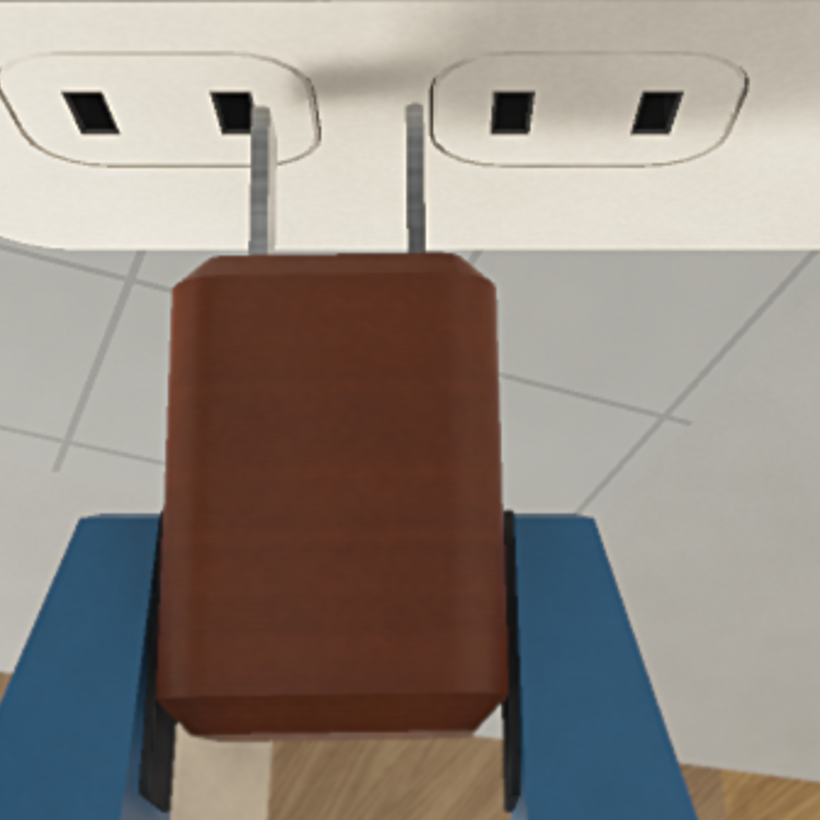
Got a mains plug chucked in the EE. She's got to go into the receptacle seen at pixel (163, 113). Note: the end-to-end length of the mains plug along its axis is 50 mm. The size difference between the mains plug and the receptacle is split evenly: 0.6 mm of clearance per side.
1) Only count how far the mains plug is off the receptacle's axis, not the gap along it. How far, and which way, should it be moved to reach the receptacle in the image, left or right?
15 mm left
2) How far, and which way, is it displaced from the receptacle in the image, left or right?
15 mm right
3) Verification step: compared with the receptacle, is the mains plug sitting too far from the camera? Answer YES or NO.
NO
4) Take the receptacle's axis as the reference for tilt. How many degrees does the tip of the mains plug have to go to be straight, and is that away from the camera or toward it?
2°, away from the camera
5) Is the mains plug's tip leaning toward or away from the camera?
It's leaning toward the camera.
